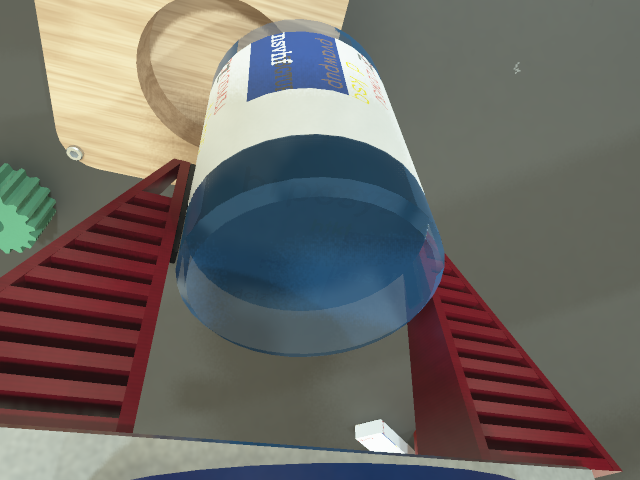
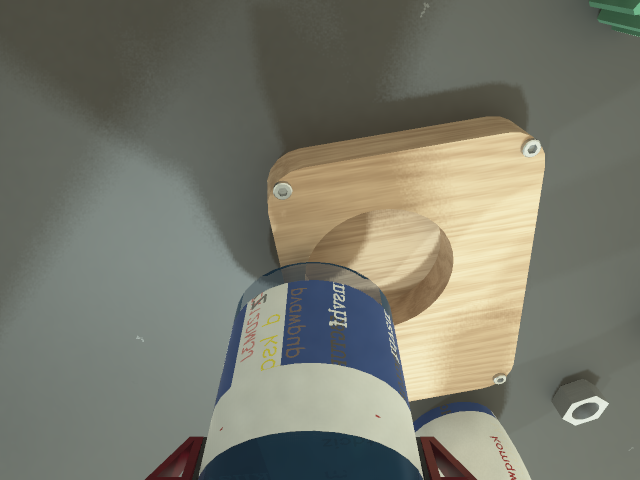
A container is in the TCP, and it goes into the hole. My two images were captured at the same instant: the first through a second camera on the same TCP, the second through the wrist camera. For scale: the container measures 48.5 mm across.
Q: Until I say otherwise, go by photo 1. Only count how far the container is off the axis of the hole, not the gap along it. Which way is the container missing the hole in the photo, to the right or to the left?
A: It's missing it to the right.
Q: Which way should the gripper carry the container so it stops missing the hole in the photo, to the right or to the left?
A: It should carry it to the left.
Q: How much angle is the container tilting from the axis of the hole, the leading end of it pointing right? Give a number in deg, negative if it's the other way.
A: -6
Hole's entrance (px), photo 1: (220, 83)
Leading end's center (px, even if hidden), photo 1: (297, 105)
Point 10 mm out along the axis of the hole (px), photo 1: (213, 98)
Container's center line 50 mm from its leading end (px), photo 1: (307, 224)
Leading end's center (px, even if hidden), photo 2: (313, 320)
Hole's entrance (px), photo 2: (379, 274)
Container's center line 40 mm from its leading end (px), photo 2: (312, 437)
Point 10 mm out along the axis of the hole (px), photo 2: (386, 294)
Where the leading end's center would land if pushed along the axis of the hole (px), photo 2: (310, 297)
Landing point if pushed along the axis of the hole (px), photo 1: (299, 88)
